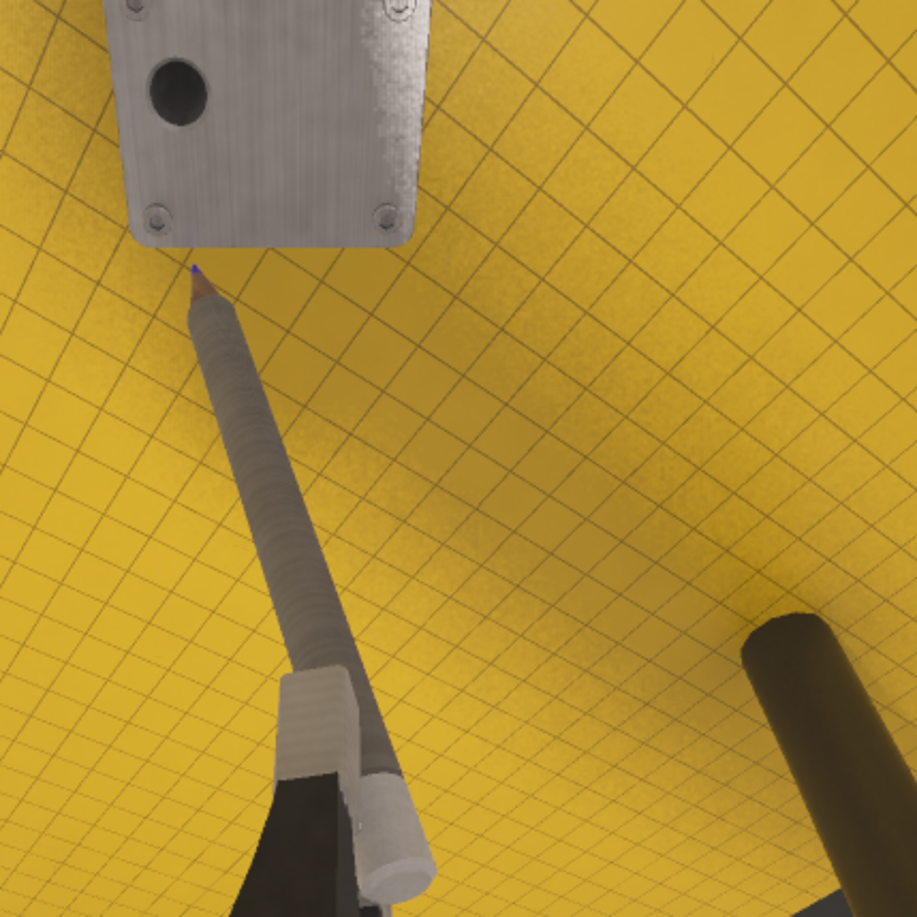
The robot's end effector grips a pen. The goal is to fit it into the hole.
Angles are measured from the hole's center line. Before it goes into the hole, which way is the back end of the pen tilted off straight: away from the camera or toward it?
The back end is tilted 2° away from the camera.
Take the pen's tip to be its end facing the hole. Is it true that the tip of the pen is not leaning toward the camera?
No
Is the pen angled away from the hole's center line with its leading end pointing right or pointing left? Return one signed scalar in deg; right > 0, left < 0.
-12
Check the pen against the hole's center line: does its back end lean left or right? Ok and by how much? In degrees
12° right
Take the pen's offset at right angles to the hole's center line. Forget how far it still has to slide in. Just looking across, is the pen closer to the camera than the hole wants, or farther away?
farther away
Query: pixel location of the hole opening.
[178, 95]
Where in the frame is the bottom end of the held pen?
[194, 266]
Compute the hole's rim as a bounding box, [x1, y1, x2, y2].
[149, 62, 206, 127]
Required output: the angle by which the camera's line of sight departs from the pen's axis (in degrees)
29
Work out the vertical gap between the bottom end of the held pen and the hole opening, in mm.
1.8
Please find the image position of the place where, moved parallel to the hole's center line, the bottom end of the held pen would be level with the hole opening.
[194, 262]
